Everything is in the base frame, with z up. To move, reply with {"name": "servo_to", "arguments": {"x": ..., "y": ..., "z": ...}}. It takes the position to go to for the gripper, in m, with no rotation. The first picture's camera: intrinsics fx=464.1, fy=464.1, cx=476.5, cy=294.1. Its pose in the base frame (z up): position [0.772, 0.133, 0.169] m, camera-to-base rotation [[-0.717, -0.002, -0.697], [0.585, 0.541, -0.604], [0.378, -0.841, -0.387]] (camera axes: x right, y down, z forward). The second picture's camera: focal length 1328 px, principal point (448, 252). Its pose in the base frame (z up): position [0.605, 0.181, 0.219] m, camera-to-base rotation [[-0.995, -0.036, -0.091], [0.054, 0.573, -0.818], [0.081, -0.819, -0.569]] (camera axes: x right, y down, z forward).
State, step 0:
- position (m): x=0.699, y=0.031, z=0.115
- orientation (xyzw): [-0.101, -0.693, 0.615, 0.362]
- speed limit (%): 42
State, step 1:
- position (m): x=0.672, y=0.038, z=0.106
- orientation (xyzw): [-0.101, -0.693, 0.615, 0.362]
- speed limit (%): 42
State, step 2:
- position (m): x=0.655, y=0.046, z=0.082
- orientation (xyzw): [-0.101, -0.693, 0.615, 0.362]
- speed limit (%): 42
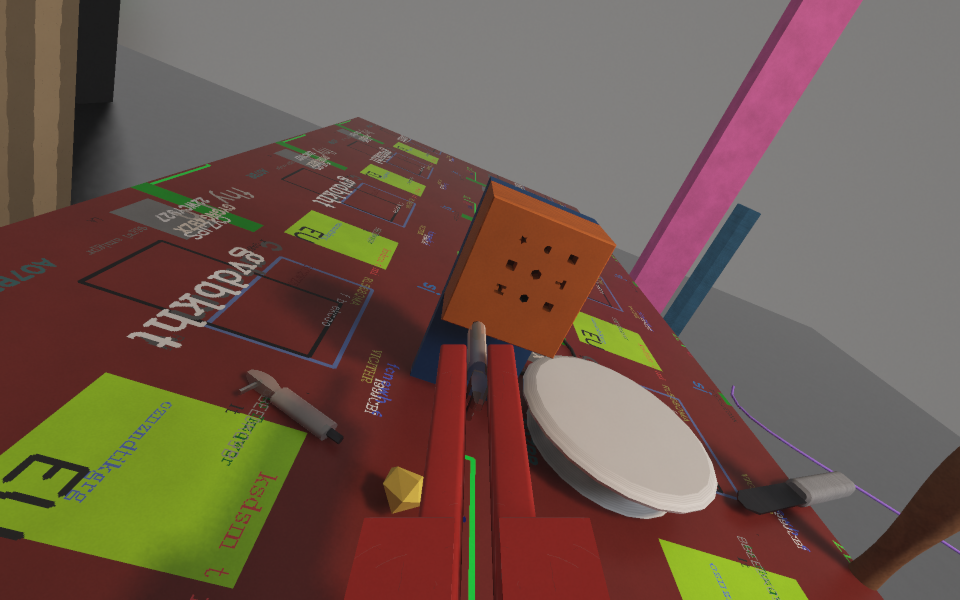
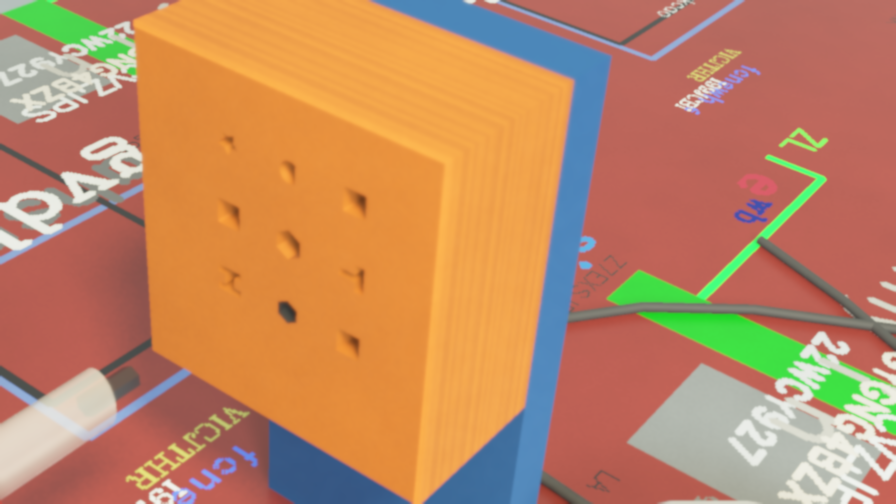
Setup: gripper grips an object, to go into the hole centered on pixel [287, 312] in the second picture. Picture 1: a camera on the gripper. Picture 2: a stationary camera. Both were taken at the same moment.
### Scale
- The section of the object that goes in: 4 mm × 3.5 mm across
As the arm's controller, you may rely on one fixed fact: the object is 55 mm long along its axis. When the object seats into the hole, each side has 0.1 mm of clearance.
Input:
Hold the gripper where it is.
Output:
{"name": "servo_to", "arguments": {"x": 0.655, "y": 0.046, "z": 0.082}}

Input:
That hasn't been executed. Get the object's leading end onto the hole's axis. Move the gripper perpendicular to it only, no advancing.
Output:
{"name": "servo_to", "arguments": {"x": 0.641, "y": 0.057, "z": 0.095}}

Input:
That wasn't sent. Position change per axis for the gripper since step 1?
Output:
x=-0.017, y=0.008, z=-0.024
